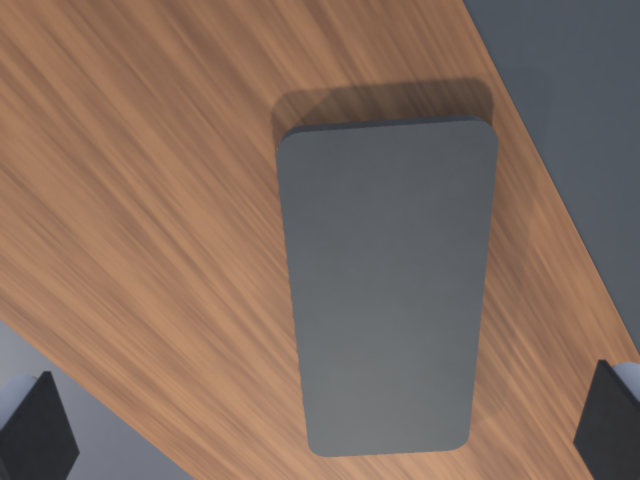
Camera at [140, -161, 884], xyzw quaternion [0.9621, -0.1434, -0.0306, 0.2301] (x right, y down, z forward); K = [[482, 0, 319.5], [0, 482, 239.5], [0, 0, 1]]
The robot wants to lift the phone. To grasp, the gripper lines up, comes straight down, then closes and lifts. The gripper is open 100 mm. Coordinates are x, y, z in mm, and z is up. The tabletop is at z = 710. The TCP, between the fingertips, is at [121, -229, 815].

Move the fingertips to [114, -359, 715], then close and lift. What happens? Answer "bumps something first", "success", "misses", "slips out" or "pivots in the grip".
success

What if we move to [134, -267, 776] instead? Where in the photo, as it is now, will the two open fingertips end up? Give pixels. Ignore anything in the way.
[231, 390] and [570, 383]
